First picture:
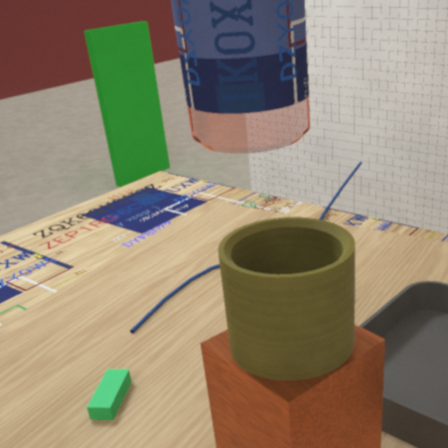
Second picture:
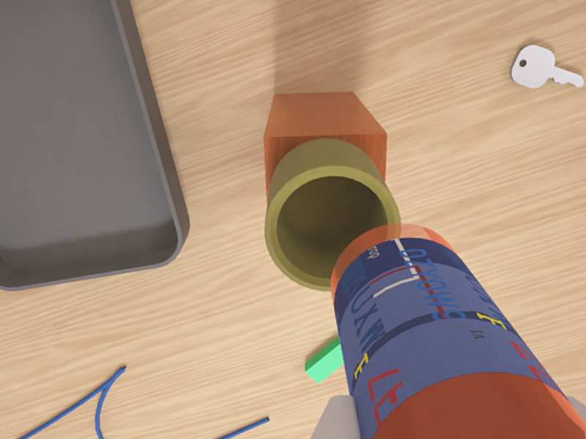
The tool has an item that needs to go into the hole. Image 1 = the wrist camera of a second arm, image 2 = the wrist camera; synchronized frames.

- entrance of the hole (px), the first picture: [286, 244]
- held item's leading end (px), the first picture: [251, 136]
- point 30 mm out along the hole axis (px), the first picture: [280, 146]
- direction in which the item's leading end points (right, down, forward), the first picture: [0.06, 0.85, 0.53]
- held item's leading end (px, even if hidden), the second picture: [394, 279]
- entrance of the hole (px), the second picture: [332, 231]
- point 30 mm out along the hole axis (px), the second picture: [341, 279]
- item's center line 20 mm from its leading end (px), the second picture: [415, 327]
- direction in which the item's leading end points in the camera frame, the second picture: [-0.02, -0.36, 0.93]
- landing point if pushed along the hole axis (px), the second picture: [372, 223]
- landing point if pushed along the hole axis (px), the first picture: [262, 260]
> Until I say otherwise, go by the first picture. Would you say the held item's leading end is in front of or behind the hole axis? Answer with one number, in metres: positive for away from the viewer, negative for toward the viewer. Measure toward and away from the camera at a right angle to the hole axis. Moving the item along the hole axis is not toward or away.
-0.0094
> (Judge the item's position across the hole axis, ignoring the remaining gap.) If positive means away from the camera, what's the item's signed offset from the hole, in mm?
-9.4 mm
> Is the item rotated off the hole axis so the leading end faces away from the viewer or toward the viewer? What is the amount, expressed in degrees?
1.0° away
